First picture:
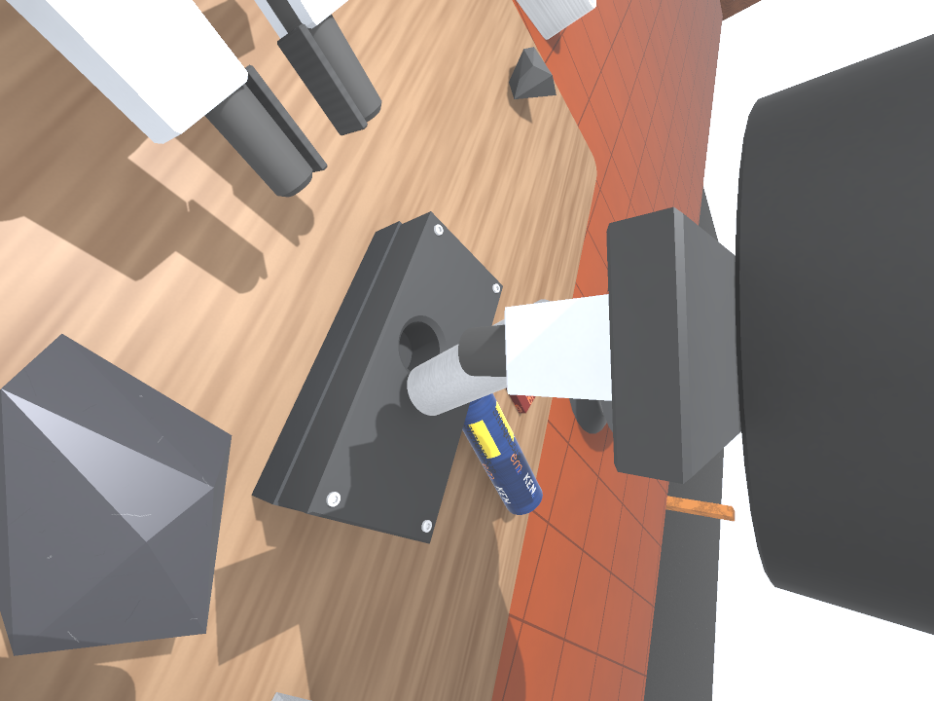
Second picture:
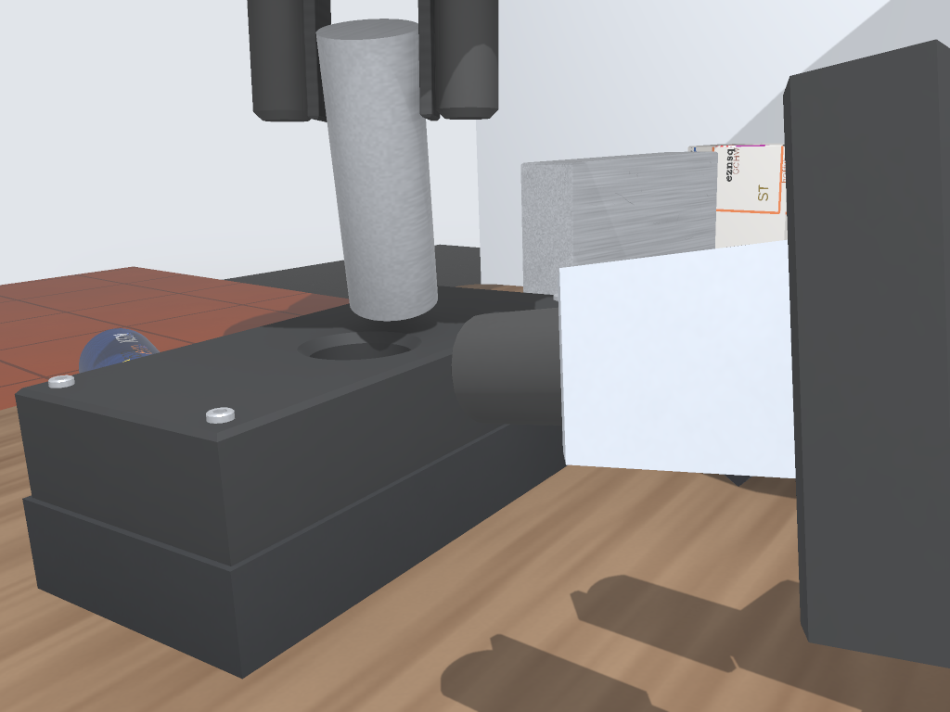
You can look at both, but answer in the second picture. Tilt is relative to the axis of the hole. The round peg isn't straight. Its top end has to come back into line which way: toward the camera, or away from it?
away

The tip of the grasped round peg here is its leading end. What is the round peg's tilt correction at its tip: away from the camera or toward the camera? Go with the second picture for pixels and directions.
The tip needs 16° toward the camera.

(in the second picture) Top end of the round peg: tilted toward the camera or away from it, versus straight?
Toward

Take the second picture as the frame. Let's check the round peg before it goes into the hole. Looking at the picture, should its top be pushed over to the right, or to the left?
Right

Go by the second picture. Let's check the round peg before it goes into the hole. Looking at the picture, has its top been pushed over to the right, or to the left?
Left

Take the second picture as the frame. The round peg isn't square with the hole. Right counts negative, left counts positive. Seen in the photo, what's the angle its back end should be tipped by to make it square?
-2°

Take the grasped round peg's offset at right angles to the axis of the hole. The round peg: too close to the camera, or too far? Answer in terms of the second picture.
Too far

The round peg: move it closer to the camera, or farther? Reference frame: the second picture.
Closer

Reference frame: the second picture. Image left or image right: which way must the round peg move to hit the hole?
Image left

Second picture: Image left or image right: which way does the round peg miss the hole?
Image right

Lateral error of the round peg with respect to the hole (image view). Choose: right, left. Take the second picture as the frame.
Right
